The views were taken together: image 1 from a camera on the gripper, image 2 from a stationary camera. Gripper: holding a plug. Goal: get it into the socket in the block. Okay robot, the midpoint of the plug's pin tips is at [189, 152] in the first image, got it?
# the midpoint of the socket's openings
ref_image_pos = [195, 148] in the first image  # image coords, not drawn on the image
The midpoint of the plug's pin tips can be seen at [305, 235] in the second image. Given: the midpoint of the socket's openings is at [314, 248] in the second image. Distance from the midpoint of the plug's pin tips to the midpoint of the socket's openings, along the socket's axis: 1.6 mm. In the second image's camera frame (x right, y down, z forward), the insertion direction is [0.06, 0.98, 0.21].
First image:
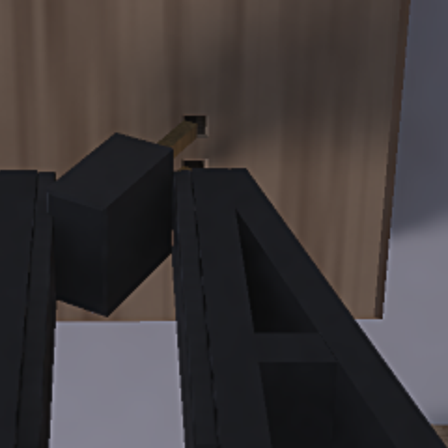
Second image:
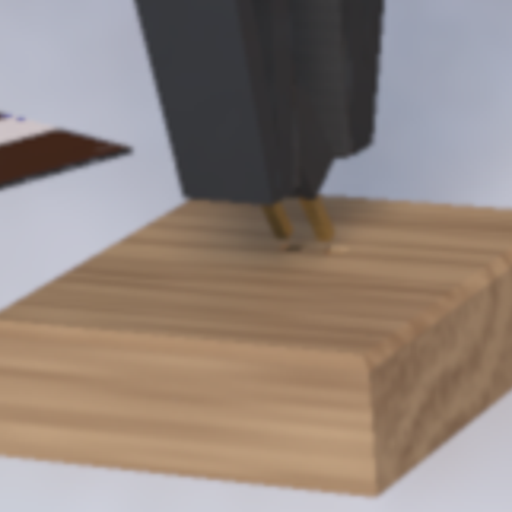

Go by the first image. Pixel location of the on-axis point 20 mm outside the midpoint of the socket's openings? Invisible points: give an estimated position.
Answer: [207, 266]

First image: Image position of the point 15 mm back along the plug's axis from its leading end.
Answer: [111, 221]

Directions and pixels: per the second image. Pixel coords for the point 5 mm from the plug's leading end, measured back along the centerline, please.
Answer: [291, 203]

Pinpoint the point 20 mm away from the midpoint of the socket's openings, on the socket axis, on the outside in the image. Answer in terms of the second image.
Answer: [302, 68]

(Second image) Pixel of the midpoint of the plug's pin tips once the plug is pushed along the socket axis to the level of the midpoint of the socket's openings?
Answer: [306, 249]

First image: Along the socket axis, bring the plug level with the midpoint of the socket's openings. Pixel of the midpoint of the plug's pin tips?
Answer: [188, 143]

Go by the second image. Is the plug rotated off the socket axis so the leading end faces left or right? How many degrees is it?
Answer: 15° right

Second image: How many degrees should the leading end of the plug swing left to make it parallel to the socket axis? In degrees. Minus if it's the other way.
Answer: 15

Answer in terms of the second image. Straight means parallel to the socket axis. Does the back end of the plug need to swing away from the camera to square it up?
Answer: Yes

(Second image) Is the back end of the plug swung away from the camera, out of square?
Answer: No
